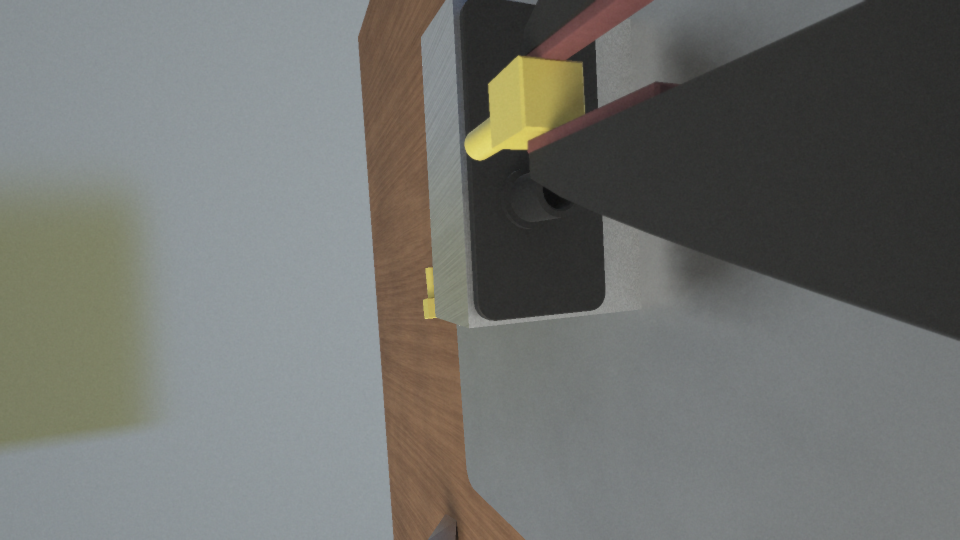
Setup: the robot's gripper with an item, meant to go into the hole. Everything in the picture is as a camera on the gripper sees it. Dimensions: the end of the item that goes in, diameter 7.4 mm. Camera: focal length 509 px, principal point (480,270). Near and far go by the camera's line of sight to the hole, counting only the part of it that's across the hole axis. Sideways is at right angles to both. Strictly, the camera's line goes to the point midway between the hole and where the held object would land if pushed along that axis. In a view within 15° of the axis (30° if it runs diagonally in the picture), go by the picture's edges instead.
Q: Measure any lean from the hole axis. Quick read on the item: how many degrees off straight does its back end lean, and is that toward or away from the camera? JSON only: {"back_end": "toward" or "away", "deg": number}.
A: {"back_end": "toward", "deg": 2}

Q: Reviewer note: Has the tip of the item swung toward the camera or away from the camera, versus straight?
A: The tip has swung 2° away from the camera.

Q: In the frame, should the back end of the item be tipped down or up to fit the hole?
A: down

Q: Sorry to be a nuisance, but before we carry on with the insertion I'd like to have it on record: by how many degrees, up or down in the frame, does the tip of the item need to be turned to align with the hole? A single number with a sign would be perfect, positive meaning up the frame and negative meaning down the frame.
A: +2°

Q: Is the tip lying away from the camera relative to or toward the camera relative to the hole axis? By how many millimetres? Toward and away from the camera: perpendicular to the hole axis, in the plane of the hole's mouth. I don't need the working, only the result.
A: Toward, 21.2 mm

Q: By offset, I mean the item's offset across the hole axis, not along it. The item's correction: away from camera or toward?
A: Away from the camera.

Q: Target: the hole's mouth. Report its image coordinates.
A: (560,190)

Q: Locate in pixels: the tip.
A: (478,145)

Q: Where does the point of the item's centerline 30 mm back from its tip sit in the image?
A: (533,108)

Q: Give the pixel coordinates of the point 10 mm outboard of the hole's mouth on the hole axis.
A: (580,185)

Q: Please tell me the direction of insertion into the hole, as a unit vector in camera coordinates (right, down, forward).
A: [-0.38, -0.01, 0.92]

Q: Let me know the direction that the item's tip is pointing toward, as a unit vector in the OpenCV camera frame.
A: [-0.35, 0.00, 0.94]

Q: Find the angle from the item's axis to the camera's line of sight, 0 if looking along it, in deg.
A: 24°

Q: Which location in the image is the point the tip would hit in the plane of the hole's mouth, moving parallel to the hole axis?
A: (470,149)
